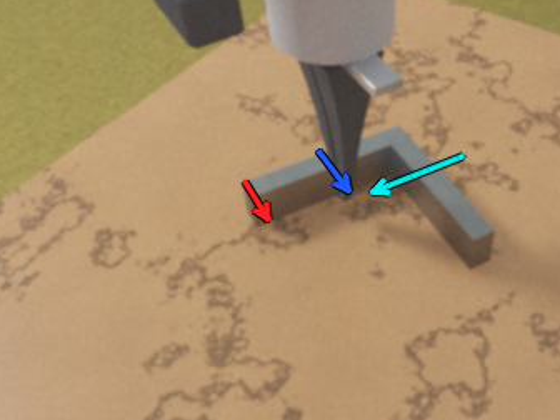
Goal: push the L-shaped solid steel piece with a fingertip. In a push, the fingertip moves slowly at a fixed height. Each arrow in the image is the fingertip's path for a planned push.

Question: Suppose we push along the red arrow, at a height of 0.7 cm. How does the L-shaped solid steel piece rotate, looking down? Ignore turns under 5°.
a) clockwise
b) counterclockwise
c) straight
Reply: b
